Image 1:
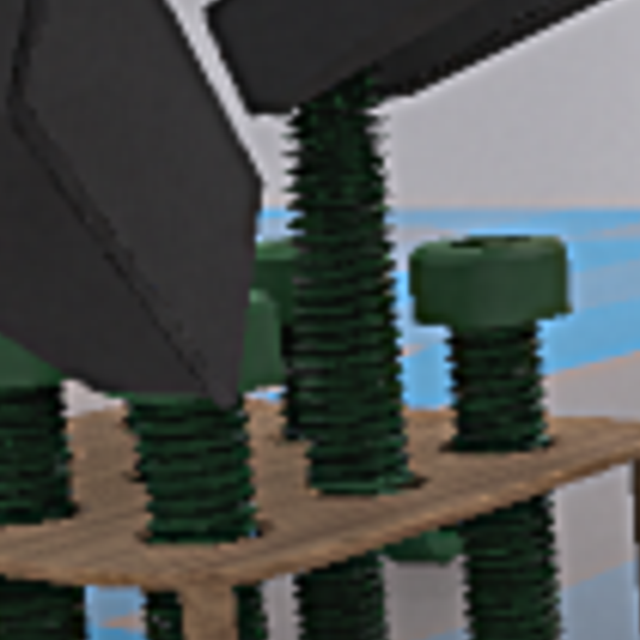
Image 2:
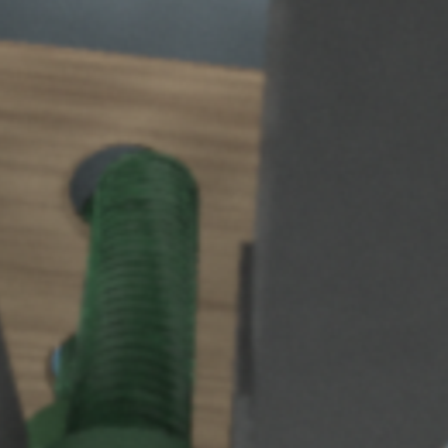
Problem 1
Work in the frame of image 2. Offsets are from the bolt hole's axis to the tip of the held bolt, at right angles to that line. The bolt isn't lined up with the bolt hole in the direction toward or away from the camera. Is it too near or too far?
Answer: Too near
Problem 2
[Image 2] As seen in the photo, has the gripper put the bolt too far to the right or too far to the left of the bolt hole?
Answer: It has put it too far to the right.
